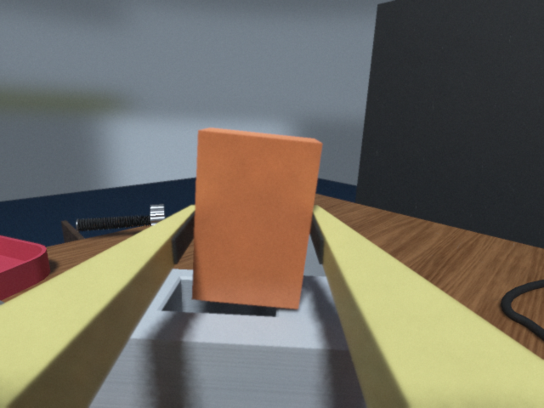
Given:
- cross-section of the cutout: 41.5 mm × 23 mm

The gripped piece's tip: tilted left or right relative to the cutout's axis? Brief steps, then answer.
Tip at (247, 289)
50 mm back along its center line: (259, 161)
If it were straight, that would be at (249, 160)
The difference has a component of 9.5 px right
At about 2.91 px/mm, that's 9.5 / 2.91 = 3.3 mm
Its upper end leans asin(3.3 / 50) = 4° that way, so its tip points left
Answer: Left
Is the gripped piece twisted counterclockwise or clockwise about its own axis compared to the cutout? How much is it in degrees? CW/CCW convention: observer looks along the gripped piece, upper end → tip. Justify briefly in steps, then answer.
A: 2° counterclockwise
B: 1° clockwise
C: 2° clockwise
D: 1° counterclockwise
Across its tip, its midline runs from (198, 284) to (296, 293)
Matched to the cutout, that would run from (198, 283) to (296, 294)
So it's rolled about 2° counterclockwise
Answer: A
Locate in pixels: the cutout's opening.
(224, 294)
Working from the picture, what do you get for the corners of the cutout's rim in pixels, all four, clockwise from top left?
(180, 277), (277, 282), (276, 315), (160, 309)
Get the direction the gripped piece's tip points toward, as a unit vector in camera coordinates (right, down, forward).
[-0.10, 0.96, 0.28]
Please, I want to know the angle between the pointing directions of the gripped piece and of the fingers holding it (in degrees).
90°
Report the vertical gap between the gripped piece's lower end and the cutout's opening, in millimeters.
3.1 mm
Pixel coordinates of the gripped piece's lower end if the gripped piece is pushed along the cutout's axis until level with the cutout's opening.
(247, 296)
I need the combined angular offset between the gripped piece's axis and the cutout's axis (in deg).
4°
